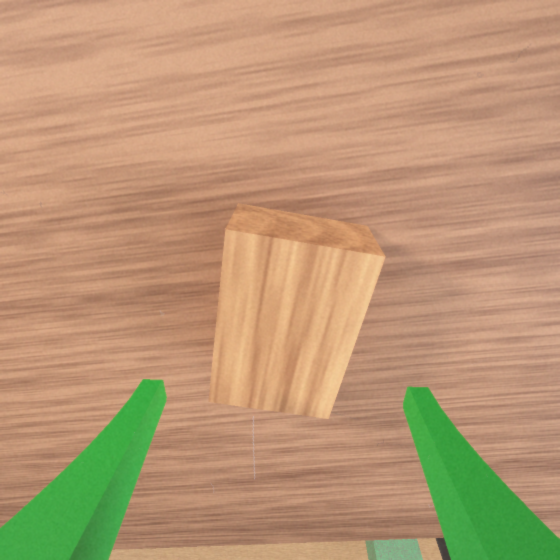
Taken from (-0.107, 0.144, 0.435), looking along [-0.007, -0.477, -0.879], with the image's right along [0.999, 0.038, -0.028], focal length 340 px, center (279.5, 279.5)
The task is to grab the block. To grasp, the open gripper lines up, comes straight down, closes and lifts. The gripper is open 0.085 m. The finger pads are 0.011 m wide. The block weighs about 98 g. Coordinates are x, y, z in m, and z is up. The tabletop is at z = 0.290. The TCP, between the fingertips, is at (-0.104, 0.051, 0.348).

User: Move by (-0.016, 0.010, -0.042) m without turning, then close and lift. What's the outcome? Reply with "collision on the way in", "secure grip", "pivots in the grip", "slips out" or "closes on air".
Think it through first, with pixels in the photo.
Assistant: Open fingertips: (157, 301) and (346, 305)
Their height above the table: 0.016 m
Way in: a finger hits the block at (363, 319).
Answer: collision on the way in
